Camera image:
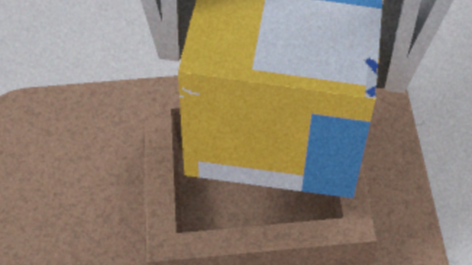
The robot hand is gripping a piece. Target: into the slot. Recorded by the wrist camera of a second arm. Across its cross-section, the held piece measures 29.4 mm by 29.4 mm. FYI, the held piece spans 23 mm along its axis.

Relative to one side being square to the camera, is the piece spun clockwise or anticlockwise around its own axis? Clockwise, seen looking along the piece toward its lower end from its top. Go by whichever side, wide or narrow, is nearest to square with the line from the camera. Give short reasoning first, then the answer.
Across its lower end, its midline runs from [198, 114] to [358, 136]
Square to the camera, that would run from [198, 117] to [358, 133]
So it's rolled about 3° clockwise
So: Clockwise
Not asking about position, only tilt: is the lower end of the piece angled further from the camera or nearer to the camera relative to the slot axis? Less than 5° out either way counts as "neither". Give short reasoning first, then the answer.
If it were straight, the piece would be seen about 43° from end-on
It's seen about 45° from end-on
Its top leans 45 - 43 = 2° further from the camera, so its lower end points nearer to the camera
So: neither
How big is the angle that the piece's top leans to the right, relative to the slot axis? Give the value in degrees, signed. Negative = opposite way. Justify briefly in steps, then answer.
Lower end at [278, 125]
20 mm back along its center line: [286, 34]
If it were straight, that would be at [275, 36]
The difference has a component of 11.4 px to the right
At about 6.26 px/mm, that's 11.4 / 6.26 = 1.8 mm
Its top leans asin(1.8 / 20) = 5° that way, so its lower end points to the left
So: 5
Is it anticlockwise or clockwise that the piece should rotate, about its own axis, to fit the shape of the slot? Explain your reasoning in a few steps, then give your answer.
Across its lower end, its midline runs from [198, 114] to [358, 136]
Matched to the slot, that would run from [197, 126] to [357, 123]
So it's rolled about 12° clockwise
So: Anticlockwise
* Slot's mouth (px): [253, 161]
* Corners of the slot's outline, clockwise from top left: [170, 108], [323, 96], [343, 218], [176, 233]
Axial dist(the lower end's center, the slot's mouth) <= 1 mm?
No
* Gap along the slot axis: 9.2 mm
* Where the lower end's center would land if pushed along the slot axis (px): [280, 158]
